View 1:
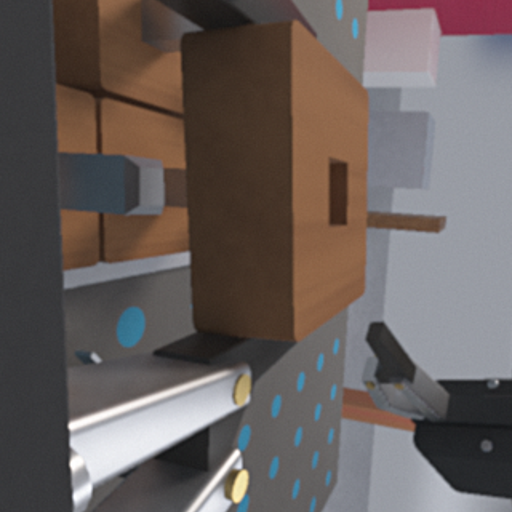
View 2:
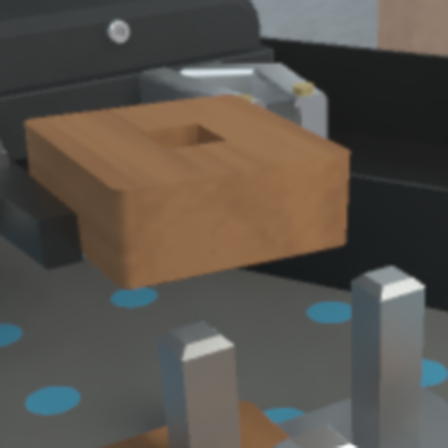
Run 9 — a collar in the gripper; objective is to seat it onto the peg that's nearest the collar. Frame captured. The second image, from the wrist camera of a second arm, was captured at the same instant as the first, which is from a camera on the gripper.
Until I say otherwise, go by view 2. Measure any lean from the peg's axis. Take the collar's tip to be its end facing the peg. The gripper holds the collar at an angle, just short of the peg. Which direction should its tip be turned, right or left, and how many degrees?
Right, 3 degrees
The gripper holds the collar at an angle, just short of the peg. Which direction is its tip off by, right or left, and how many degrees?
Left, 3 degrees
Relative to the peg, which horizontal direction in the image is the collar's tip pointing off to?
Left
